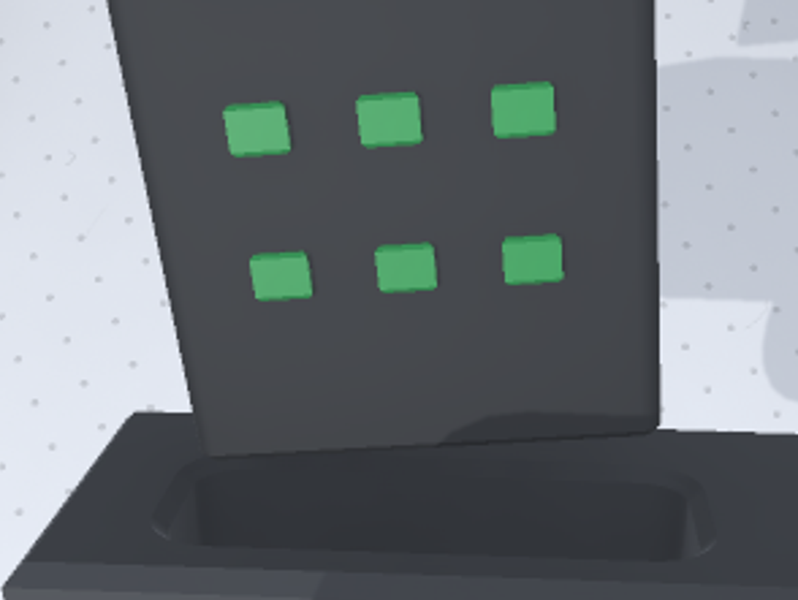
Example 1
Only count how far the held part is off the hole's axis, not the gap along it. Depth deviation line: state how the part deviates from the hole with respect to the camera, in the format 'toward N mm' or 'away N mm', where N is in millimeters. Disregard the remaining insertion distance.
away 6.2 mm

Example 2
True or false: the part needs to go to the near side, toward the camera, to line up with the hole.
True

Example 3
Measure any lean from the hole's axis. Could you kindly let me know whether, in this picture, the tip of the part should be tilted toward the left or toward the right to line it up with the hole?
The tip should be tilted toward the left.

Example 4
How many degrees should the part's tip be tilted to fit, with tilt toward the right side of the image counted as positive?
-6°

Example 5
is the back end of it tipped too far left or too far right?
left
